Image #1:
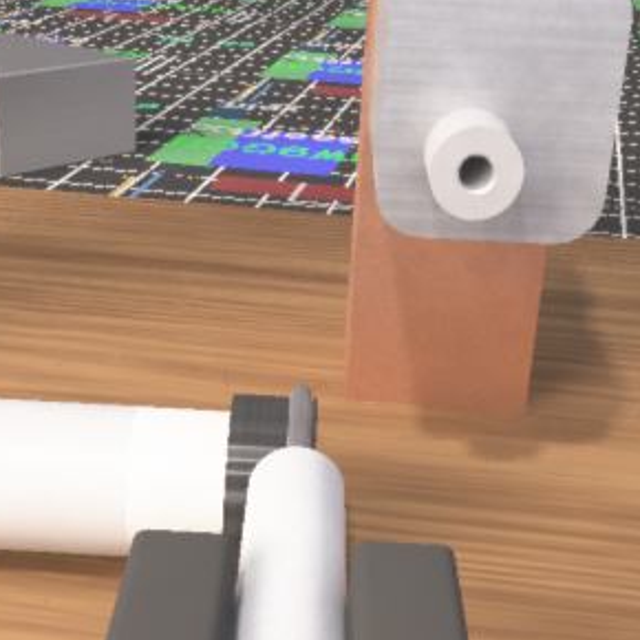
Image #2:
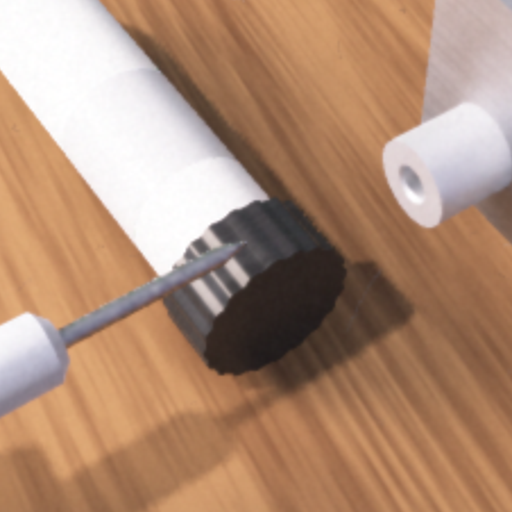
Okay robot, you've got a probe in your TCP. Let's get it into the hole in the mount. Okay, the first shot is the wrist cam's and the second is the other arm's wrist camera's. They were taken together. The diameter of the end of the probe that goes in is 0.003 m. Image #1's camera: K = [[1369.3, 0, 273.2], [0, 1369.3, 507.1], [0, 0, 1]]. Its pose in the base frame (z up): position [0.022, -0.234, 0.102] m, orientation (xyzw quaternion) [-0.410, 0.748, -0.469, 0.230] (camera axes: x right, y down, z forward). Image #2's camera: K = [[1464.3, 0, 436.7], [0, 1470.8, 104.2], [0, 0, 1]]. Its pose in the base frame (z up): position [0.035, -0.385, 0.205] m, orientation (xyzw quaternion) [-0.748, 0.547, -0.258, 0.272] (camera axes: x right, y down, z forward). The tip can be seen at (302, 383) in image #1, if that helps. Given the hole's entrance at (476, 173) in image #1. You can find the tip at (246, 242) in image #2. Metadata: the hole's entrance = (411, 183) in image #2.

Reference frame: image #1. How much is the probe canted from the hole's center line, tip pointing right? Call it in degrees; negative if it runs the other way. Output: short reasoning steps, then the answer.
Tip at (302, 383)
50 mm back along its center line: (292, 562)
If it were straight, that would be at (290, 562)
The difference has a component of 2.6 px right
At about 9.6 px/mm, that's 2.6 / 9.6 = 0.3 mm
Its back end leans asin(0.3 / 50) = 0° that way
Final answer: 0

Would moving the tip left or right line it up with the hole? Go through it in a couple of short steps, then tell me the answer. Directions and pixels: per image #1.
Tip at (302, 383), hole at (476, 173)
Gap along the axis ≈ 11.9 mm
Pushed straight in, it lands at (304, 352)
Its miss has a component of 189.0 px left
Scale that way ≈ 7.22 px/mm
Offset = 189.0 / 7.22 = 26.2 mm
Final answer: right

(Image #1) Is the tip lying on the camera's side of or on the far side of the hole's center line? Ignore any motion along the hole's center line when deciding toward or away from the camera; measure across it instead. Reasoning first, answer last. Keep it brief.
Image #1: tip at (302, 383), hole at (476, 173)
Image #2: tip at (246, 242), hole at (411, 183)
Let g be the gap along the axis, d the offset away from image #1's camera, and s the offset to the right in image #1
s ≈ -26.2 mm
In image #1 it looks 17.0 mm out along the axis: 0.25 g + 0.93 d + 0.27 s = 17.0
In image #2 it looks 25.8 mm out along the axis: 0.9 g + 0.32 d - 0.3 s = 25.8
Solving: g = 11.9 mm, d = 22.7 mm
Final answer: far side
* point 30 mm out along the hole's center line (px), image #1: (499, 235)
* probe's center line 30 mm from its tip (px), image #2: (64, 338)
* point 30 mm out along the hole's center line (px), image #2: (217, 287)
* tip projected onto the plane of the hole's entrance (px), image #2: (312, 207)

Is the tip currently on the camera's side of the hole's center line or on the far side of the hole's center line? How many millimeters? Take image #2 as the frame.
far side, 34.4 mm

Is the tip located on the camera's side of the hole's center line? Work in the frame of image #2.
no
